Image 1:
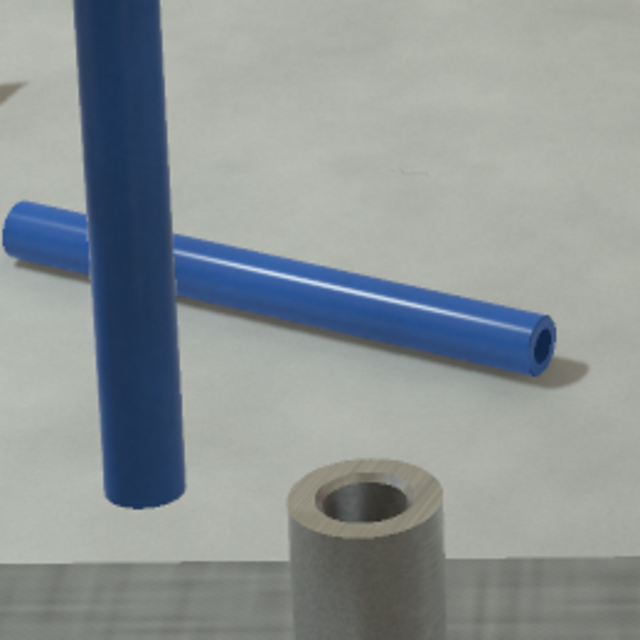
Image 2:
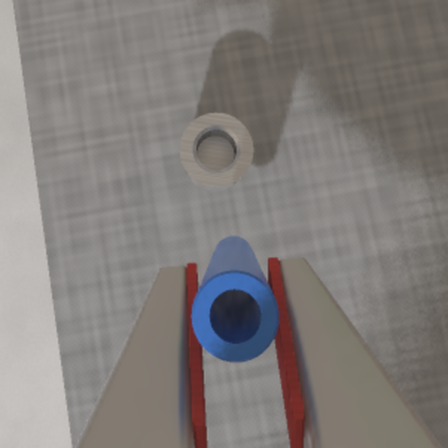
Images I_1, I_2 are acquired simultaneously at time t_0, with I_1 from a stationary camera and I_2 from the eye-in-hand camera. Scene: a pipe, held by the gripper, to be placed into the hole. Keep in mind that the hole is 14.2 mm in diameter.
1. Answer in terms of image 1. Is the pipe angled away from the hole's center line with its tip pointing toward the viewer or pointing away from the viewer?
Toward

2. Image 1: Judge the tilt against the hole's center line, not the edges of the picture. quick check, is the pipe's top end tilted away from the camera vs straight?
yes

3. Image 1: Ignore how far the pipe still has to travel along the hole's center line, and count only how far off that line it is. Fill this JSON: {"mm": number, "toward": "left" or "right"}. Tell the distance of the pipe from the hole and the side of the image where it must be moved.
{"mm": 35.9, "toward": "right"}

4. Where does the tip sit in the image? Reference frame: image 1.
[145, 489]

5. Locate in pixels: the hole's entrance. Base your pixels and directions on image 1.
[365, 497]

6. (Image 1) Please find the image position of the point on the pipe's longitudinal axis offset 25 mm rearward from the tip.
[137, 353]

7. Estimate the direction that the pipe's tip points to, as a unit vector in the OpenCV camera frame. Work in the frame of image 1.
[-0.02, 0.94, 0.35]

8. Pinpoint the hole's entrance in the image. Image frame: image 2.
[216, 149]

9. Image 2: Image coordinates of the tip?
[233, 256]

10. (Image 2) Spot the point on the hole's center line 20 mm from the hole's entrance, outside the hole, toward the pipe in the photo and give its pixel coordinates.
[217, 144]

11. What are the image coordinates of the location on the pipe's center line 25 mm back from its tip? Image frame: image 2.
[233, 262]

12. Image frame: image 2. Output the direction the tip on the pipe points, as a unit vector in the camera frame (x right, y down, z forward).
[0.06, 0.22, 0.97]

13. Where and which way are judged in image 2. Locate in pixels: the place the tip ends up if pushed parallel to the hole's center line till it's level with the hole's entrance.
[233, 256]

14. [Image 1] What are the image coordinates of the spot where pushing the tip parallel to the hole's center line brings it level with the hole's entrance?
[145, 496]
